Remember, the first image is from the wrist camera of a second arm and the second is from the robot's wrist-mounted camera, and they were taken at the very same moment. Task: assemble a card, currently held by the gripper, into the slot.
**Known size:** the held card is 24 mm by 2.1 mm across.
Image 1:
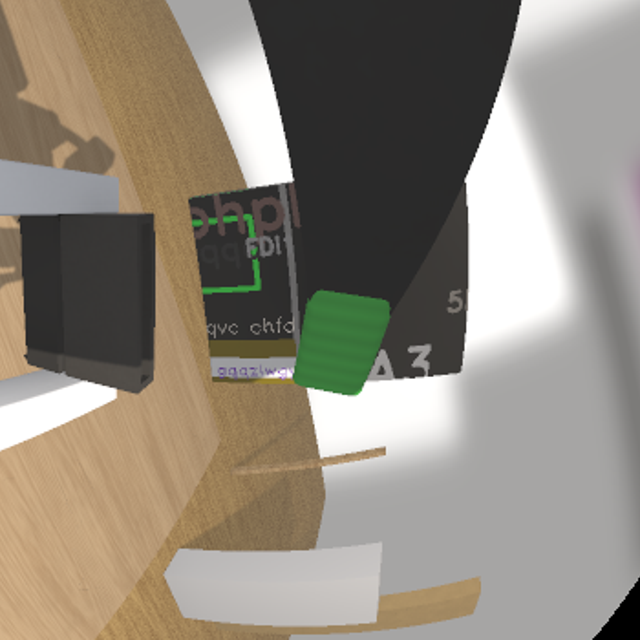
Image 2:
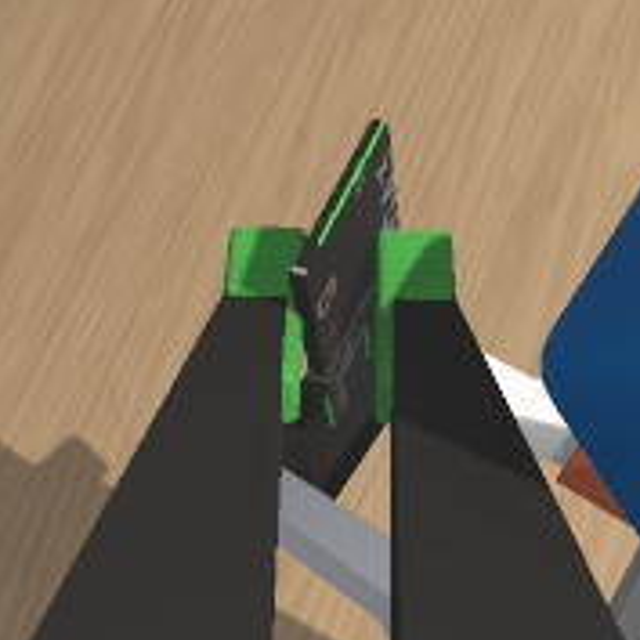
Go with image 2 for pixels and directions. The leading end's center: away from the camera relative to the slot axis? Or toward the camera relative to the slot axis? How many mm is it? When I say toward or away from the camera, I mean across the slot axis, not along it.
7.7 mm toward

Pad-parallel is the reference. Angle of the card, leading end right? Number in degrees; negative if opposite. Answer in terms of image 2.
6

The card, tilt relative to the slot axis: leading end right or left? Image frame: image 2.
Right

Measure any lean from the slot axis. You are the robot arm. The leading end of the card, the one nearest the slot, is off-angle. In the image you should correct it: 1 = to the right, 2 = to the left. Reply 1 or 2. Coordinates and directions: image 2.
2

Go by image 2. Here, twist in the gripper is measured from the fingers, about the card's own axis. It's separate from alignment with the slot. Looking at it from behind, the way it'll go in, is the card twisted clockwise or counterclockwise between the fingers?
clockwise

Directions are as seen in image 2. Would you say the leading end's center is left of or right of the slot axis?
Right

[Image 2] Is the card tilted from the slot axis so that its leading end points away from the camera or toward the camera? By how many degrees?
6° away

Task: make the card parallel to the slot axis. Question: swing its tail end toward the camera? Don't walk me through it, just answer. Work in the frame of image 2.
No

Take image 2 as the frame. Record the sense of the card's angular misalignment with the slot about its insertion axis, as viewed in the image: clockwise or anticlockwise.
anticlockwise

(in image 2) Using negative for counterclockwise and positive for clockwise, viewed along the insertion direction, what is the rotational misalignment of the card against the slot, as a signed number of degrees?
-6°

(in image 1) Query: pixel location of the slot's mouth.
(146, 305)

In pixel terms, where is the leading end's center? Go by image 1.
(204, 293)

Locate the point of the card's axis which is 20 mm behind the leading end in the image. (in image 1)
(368, 281)

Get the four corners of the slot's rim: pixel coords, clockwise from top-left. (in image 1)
(141, 224), (150, 222), (150, 376), (141, 383)

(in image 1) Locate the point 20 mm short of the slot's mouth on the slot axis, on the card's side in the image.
(278, 318)

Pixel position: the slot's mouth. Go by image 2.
(338, 362)

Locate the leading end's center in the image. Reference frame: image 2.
(363, 351)

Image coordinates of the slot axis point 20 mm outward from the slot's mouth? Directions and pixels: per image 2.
(331, 265)

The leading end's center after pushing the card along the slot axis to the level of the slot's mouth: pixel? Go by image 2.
(366, 404)

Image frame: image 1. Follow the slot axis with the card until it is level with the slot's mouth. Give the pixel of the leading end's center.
(123, 285)

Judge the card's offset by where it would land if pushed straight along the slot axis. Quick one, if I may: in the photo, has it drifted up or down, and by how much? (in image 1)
Up, 2.5 mm

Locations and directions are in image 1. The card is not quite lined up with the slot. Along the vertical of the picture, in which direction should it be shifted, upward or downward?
Downward
